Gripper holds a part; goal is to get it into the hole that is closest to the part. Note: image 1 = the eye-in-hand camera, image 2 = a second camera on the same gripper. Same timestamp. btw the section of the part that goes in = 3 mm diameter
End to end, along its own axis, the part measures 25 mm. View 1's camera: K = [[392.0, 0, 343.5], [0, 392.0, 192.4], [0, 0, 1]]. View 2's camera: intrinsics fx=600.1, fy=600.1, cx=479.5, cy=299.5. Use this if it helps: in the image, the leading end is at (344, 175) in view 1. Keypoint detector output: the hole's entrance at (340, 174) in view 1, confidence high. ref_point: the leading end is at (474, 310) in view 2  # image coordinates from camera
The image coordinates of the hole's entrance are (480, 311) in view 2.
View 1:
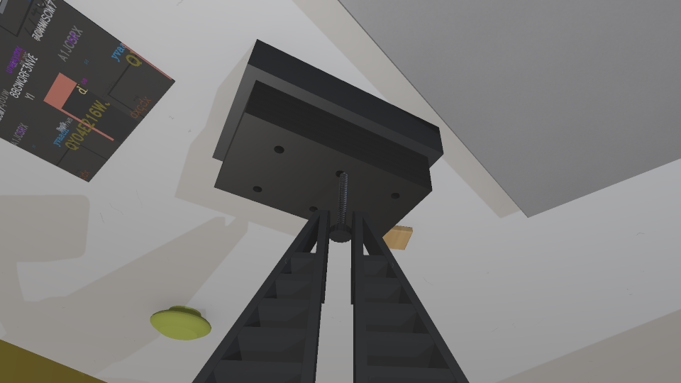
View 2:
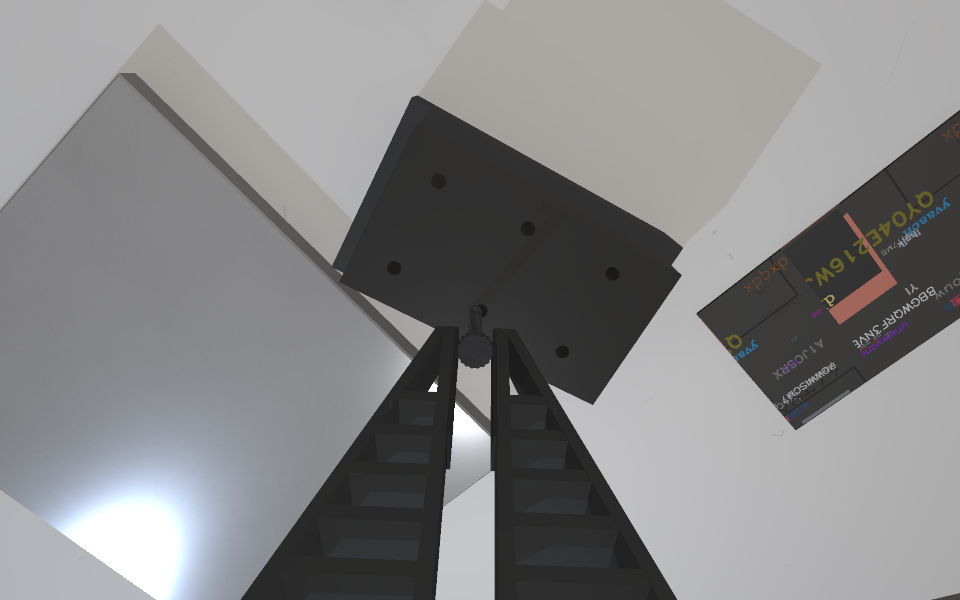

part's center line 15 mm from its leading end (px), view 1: (341, 210)
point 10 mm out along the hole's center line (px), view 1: (338, 195)
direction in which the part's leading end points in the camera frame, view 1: [0.05, -0.78, 0.63]
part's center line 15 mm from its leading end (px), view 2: (475, 333)
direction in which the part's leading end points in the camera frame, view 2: [-0.01, -0.31, 0.95]
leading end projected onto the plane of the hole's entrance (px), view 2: (474, 310)
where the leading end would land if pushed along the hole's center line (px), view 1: (344, 174)
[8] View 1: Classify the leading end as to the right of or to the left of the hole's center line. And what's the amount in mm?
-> right, 1.3 mm
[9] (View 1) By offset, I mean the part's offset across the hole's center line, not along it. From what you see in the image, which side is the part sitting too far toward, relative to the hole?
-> The right
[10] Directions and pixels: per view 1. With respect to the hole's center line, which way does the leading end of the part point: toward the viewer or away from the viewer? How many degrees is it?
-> toward, 2.6 degrees
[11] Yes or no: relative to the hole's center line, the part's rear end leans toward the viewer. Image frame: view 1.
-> no
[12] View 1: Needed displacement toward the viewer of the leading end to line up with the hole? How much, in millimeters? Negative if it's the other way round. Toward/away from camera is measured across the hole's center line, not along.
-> 0.1
